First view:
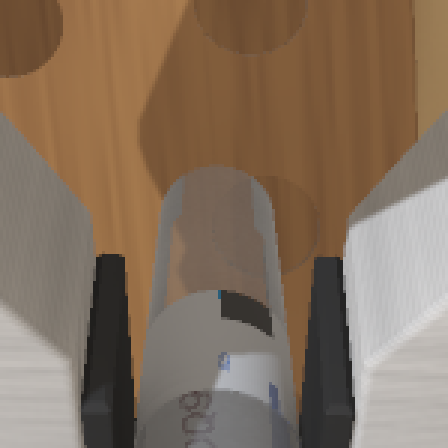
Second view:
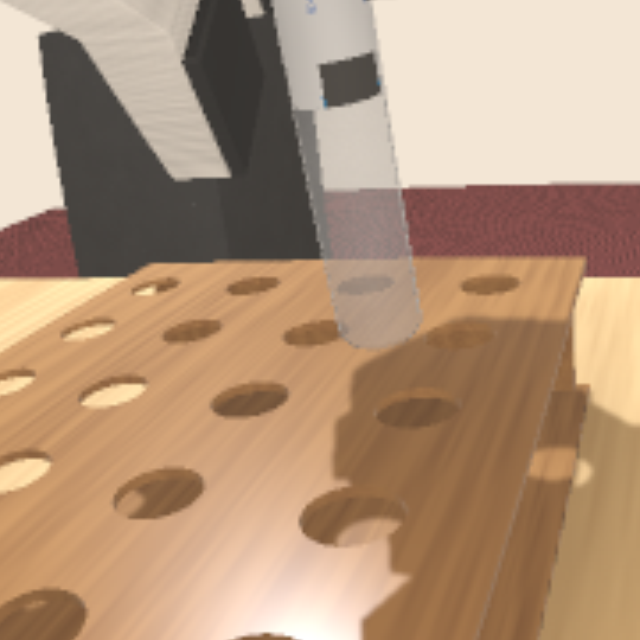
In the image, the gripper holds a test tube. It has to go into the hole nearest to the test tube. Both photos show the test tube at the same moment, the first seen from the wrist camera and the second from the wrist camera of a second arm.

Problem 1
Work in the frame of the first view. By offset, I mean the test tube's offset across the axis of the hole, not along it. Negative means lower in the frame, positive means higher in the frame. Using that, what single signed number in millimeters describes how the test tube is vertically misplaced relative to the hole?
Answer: +3.8 mm
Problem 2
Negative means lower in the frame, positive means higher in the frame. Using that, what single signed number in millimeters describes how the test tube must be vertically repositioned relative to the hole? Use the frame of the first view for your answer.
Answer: -3.8 mm
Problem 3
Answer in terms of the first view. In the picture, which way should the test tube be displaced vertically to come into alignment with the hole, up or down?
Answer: Down
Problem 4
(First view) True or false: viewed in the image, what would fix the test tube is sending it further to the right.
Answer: True
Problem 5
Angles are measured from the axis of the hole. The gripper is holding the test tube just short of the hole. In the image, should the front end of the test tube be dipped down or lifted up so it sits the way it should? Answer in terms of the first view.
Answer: down
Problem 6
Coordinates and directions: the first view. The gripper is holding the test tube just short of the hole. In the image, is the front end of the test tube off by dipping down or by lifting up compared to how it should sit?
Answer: up
